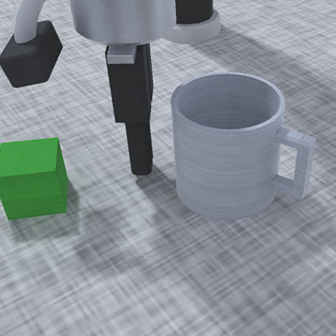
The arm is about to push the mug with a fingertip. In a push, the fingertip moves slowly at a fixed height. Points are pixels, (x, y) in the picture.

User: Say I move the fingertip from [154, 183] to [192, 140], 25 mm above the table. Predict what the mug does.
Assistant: It slides, and turns clockwise by about 50° (seen from above).
